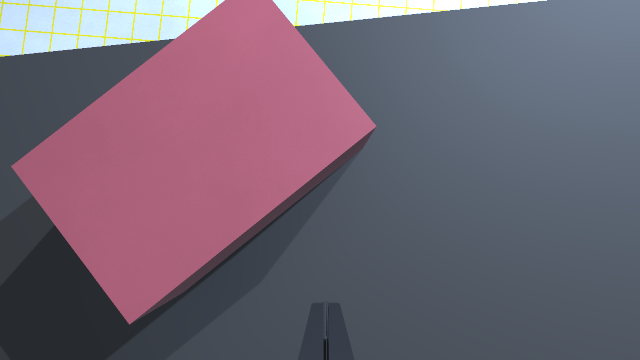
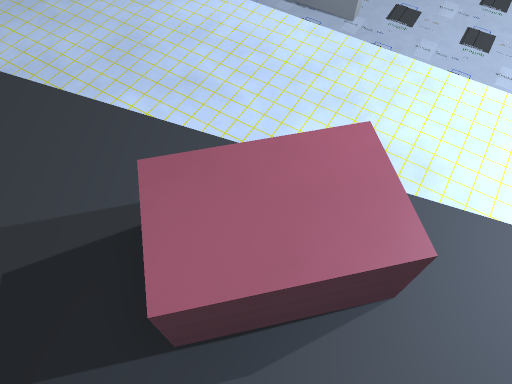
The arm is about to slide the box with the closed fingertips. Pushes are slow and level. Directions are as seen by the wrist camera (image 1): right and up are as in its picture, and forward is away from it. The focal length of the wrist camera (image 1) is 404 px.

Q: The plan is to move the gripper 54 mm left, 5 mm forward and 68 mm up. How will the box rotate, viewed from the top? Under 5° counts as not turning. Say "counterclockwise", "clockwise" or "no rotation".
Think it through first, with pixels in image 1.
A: The push goes from [325, 311] to [193, 141].
In image 1, it goes mostly up.
The center of mass is at [214, 156]. Projected to the push's height, it's at [196, 148].
The push's line passes through the center of mass.
Pushing up, through the center of mass, slides it with almost no turn.
Answer: no rotation
